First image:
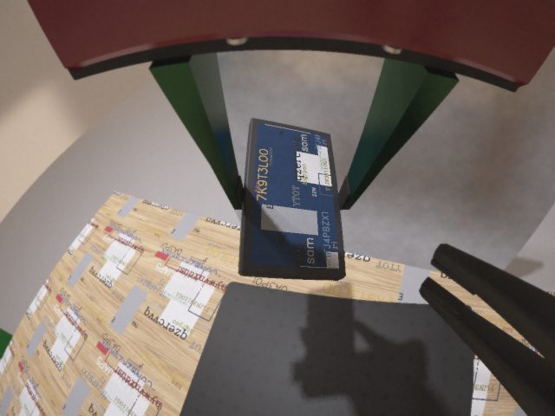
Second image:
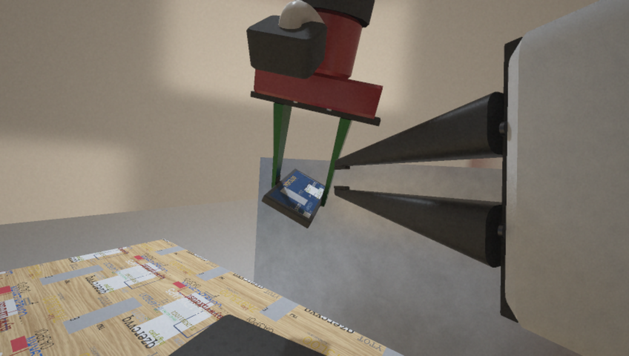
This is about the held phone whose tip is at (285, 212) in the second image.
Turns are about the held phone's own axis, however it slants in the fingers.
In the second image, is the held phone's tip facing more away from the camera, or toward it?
toward
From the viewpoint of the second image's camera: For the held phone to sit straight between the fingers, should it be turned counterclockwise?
yes
